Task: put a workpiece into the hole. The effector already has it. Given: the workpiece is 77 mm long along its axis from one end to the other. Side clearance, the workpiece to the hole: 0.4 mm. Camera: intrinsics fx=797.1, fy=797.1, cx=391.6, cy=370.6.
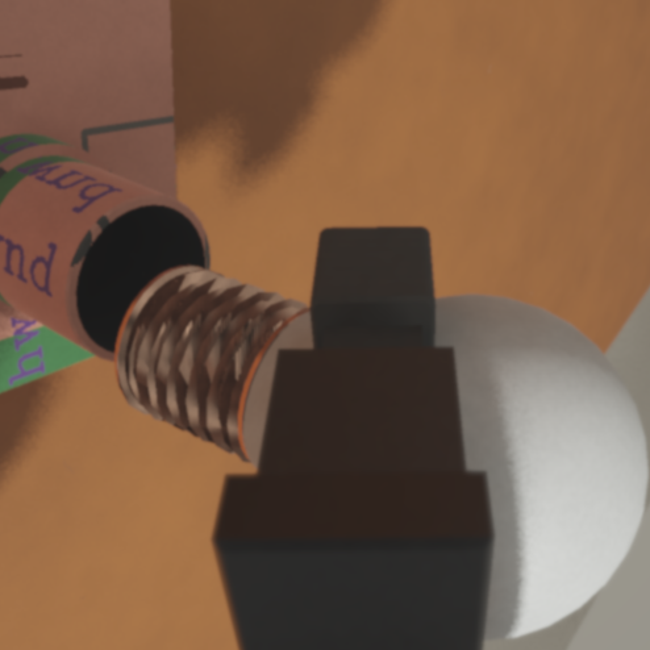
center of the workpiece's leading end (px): (171, 338)
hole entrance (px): (145, 281)
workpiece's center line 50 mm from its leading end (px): (440, 450)
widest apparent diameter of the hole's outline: 157 px
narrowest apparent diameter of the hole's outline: 120 px
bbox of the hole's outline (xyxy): [75, 205, 204, 354]
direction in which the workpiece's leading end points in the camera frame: [-0.85, -0.33, 0.41]
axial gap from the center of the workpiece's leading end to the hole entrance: 12 mm
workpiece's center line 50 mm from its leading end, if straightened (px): (421, 470)
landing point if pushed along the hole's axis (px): (126, 314)
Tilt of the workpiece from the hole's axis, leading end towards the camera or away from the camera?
towards
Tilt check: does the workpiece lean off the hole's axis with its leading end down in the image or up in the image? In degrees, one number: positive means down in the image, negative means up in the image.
4
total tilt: 6°
